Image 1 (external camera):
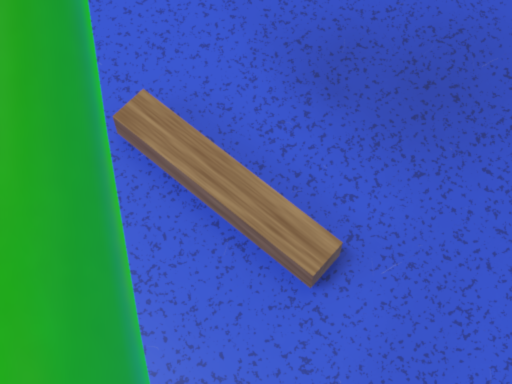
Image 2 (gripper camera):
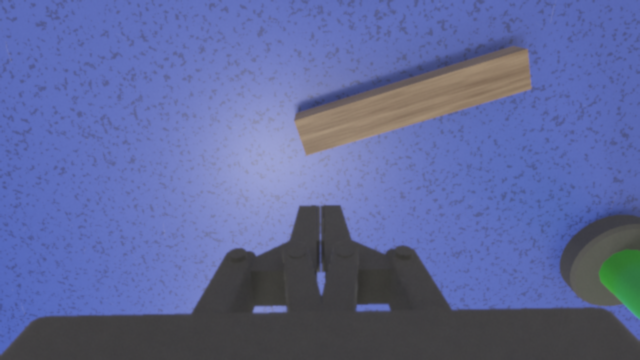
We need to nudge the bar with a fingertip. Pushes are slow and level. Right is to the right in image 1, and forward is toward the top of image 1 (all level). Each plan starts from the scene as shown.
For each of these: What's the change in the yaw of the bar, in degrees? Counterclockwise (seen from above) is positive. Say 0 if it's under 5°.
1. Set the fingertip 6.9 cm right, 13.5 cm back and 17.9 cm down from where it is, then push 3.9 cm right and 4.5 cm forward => 23
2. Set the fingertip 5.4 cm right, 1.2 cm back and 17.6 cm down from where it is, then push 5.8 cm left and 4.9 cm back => 31
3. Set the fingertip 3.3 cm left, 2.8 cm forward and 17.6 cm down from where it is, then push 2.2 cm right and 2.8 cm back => 0
